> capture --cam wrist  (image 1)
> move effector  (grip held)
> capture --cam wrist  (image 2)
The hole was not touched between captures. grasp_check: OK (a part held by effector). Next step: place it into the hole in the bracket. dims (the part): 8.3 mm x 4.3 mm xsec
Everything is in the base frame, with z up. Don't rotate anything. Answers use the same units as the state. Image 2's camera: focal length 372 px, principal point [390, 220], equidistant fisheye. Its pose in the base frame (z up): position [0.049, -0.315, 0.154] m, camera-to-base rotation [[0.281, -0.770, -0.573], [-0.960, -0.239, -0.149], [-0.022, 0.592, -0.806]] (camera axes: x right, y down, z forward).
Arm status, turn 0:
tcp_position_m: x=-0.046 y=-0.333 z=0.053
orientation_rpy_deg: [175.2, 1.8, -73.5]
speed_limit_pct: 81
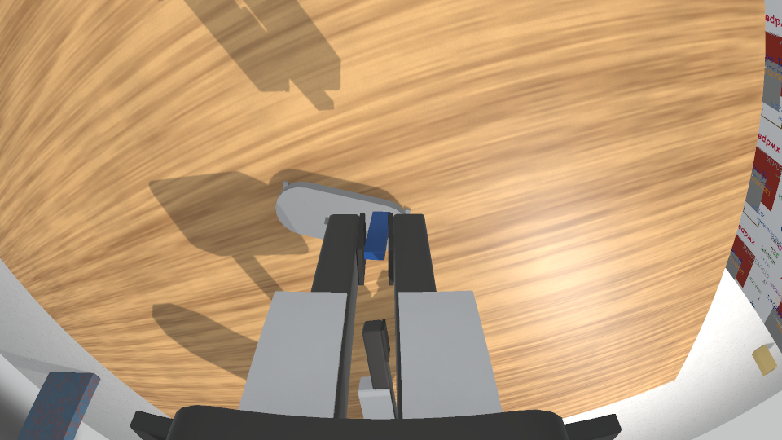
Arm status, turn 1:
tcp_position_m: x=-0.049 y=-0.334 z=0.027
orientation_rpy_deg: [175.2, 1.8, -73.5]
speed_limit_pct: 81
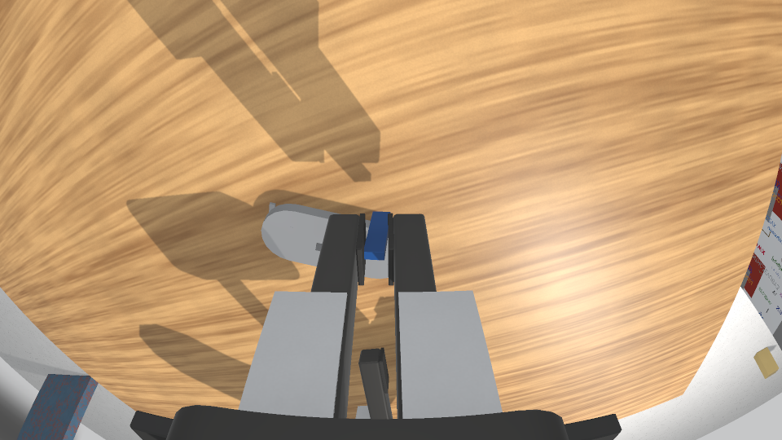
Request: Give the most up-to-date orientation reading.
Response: [175.2, 1.8, -73.5]
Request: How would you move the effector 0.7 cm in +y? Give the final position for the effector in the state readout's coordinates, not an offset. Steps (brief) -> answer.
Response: Now at x=-0.049 y=-0.334 z=0.027
Move by x=0.000 y=0.007 z=0.000
x: -0.049 + 0.000 = -0.049
y: -0.334 + 0.007 = -0.327
z: 0.027 + 0.000 = 0.027
Final answer: x=-0.049 y=-0.327 z=0.027
